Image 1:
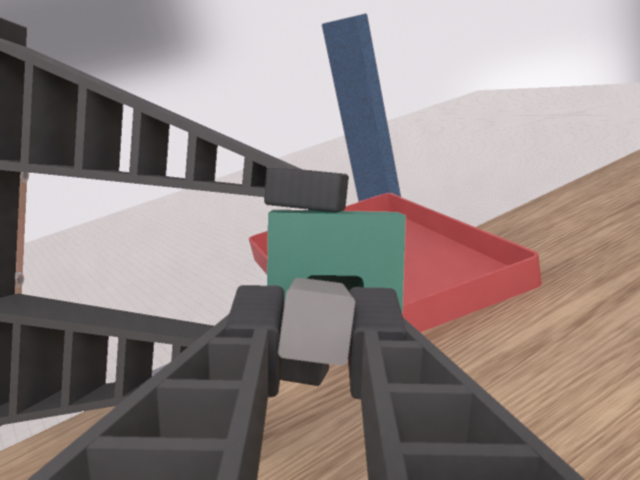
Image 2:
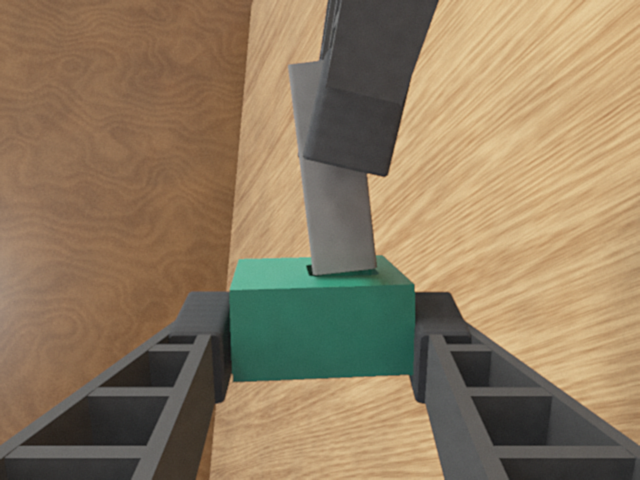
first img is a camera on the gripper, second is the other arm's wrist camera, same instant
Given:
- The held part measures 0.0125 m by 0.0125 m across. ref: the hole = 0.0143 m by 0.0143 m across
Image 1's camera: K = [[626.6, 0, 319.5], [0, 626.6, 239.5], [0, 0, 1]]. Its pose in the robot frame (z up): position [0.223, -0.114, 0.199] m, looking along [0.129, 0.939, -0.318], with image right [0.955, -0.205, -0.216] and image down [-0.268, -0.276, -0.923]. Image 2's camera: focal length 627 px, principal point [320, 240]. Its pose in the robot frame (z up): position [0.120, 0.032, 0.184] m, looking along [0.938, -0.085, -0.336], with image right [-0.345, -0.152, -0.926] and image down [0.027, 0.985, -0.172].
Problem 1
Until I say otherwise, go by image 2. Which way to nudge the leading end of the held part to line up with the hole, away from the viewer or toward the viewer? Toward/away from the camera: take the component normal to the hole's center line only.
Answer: Away
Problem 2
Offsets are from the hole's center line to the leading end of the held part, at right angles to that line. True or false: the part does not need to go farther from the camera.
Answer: False
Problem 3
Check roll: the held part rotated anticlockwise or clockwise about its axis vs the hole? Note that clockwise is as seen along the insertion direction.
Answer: Clockwise
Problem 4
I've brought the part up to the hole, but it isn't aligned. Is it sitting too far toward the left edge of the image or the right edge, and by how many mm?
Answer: The right edge, 0.8 mm
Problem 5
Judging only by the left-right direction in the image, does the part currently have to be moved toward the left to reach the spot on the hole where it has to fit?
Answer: Yes
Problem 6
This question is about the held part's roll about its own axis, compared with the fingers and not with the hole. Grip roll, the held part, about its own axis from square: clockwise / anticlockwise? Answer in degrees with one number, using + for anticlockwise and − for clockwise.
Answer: -6
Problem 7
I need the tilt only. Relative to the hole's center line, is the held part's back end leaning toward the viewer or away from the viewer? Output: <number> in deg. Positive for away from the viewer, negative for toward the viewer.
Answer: 0
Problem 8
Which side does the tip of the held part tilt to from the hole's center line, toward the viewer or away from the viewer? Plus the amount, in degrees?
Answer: 0°
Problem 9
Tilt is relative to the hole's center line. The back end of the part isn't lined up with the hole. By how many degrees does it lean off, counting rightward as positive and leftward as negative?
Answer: -6°
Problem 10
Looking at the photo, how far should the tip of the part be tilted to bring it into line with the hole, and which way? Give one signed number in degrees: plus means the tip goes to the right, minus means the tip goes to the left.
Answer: -6°
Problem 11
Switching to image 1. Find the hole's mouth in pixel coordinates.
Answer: [334, 303]
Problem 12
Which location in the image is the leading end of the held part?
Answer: [316, 306]
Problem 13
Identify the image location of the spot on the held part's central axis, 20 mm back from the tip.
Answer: [316, 315]
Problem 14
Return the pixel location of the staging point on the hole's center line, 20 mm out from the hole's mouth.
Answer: [336, 322]
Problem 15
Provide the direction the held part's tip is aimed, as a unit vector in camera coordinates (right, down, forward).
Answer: [-0.01, 0.01, 1.00]
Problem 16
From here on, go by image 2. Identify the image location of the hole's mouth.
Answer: [341, 269]
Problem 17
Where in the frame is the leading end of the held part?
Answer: [344, 265]
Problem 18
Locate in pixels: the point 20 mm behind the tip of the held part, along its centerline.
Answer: [333, 166]
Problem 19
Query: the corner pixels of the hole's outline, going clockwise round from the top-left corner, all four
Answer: [305, 264], [369, 262], [380, 274], [309, 277]
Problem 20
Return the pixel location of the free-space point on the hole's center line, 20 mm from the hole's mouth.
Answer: [340, 173]
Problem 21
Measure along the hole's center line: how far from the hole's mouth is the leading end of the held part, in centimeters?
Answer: 0.16 cm
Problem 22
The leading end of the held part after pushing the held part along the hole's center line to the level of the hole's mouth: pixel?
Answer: [345, 273]
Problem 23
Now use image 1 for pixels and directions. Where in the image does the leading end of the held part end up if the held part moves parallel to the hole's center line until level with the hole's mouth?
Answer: [316, 304]
